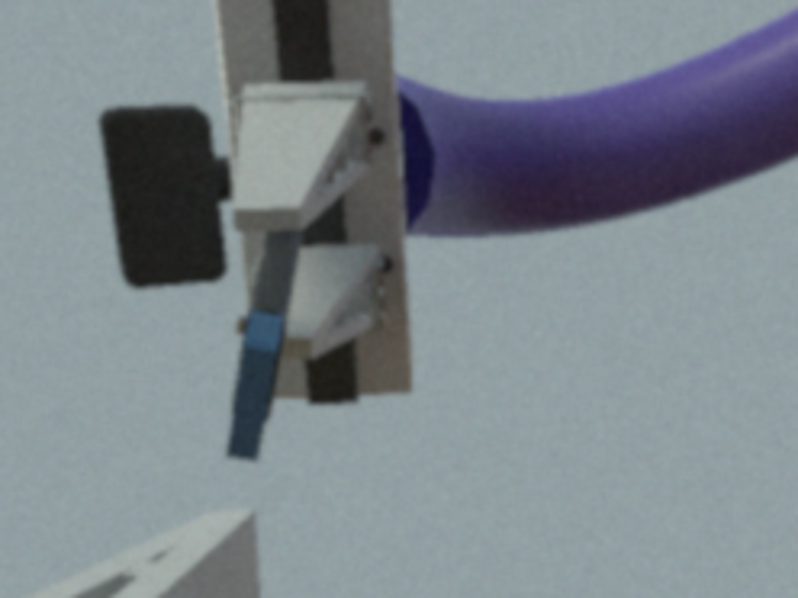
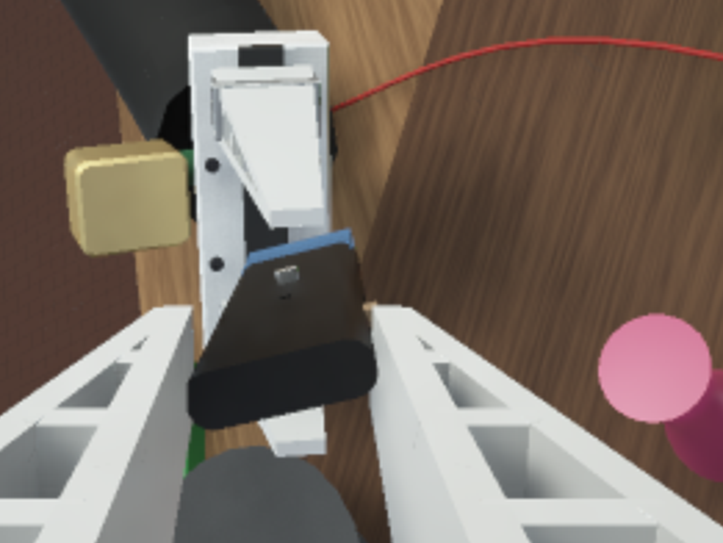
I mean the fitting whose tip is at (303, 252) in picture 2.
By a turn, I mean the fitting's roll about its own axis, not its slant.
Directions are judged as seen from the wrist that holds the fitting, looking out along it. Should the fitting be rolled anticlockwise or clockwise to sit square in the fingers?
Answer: clockwise

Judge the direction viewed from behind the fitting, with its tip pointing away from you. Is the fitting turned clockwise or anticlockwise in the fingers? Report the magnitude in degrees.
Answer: 15° anticlockwise
